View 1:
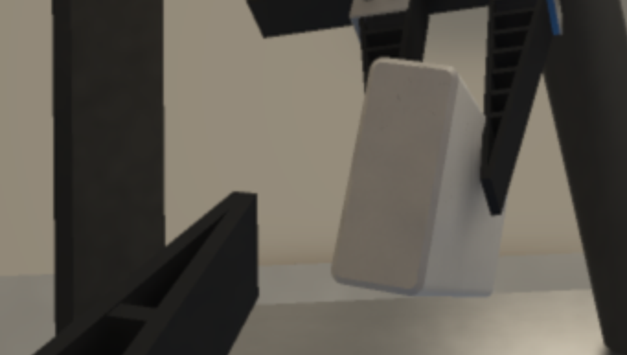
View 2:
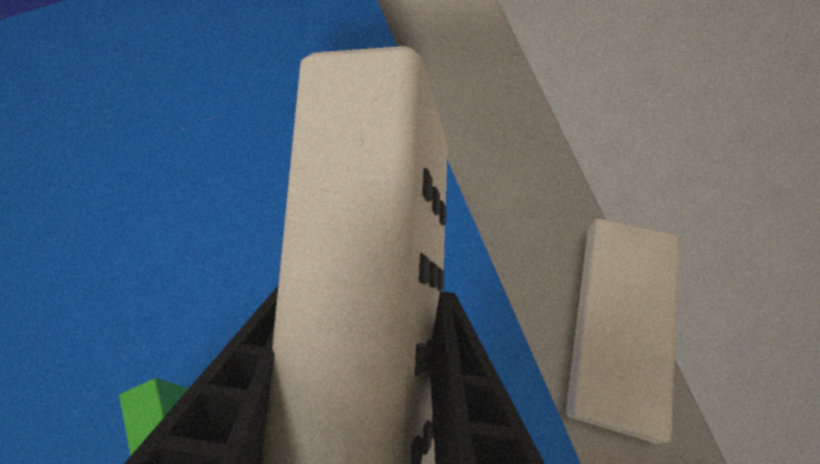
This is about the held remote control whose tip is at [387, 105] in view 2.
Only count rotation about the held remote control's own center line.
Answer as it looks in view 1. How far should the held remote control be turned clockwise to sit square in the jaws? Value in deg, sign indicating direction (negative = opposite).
-13.7

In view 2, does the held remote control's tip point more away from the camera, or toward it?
Away

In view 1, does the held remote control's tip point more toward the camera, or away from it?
Toward
